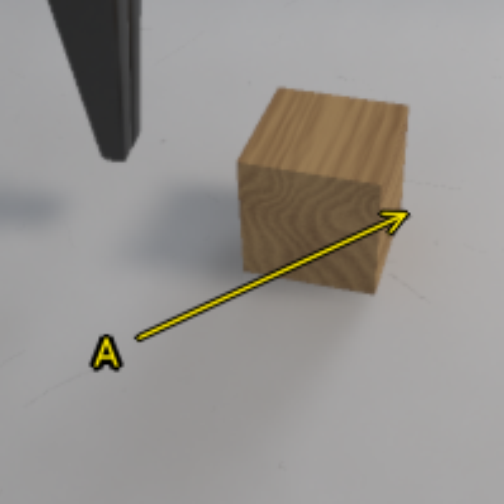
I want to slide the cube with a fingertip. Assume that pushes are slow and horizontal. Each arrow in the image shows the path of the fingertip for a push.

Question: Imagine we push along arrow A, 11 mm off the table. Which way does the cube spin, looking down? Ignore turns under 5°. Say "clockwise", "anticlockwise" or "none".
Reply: anticlockwise
